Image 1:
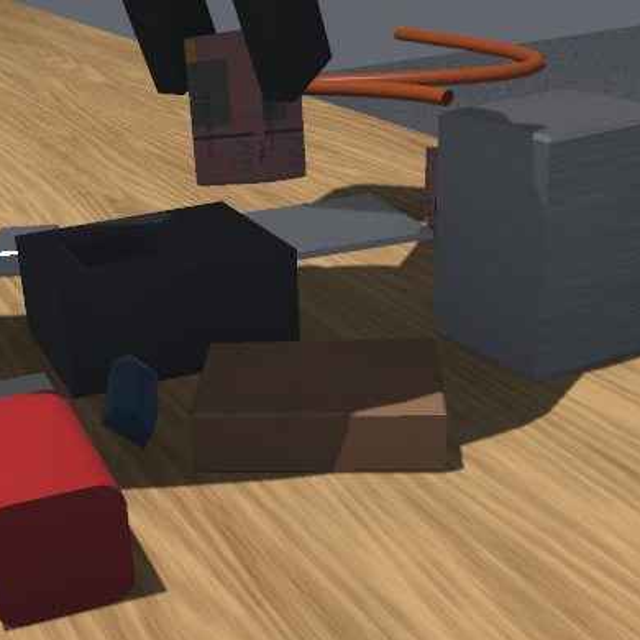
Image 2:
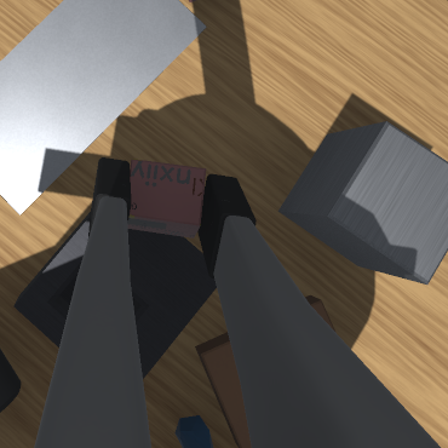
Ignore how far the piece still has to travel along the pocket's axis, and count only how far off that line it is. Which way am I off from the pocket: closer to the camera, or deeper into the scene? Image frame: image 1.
Deeper into the scene.
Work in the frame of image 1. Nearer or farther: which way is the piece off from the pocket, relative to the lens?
Farther
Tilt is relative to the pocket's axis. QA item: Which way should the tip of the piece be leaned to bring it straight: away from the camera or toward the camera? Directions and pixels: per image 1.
The tip should be leaned 12° away from the camera.
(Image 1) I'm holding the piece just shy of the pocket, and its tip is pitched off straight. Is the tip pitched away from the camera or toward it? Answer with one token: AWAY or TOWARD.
TOWARD
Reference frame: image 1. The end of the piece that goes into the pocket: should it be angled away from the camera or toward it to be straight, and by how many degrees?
Away from the camera, 12°
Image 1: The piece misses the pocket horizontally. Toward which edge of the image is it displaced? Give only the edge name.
right
